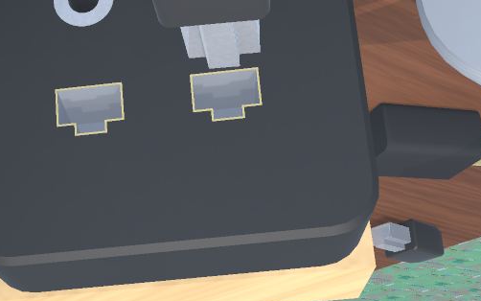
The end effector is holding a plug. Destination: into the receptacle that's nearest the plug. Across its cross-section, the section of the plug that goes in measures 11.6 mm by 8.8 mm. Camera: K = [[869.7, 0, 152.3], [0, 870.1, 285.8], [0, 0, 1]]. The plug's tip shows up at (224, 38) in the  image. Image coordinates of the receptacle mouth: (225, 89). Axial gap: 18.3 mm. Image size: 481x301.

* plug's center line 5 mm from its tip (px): (220, 21)
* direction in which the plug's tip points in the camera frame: [0.18, 0.26, 0.95]
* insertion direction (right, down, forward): [0.09, 0.25, 0.96]
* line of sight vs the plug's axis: 31°
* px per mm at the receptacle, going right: 5.5
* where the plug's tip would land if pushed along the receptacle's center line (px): (225, 90)
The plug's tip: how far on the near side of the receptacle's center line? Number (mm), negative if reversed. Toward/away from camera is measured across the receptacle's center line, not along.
0
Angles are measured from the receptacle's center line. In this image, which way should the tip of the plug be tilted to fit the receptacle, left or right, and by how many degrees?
Left, 5 degrees
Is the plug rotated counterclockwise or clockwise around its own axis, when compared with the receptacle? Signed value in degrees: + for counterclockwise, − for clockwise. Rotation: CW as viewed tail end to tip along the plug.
-5
